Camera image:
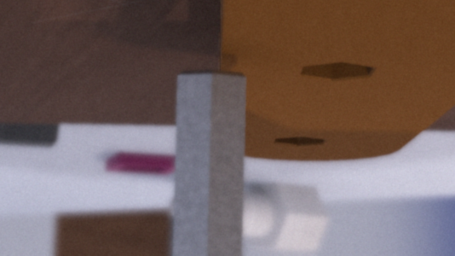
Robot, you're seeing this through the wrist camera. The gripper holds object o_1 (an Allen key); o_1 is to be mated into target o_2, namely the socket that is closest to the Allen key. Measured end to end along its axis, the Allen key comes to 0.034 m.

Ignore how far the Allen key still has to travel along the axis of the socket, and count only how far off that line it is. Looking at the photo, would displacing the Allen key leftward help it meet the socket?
No
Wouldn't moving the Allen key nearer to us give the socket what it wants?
No
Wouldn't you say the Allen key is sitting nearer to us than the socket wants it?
Yes
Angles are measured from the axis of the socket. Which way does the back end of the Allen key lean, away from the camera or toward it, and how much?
Away from the camera, 6 degrees.
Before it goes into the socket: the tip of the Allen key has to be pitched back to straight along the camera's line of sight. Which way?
Away from the lens
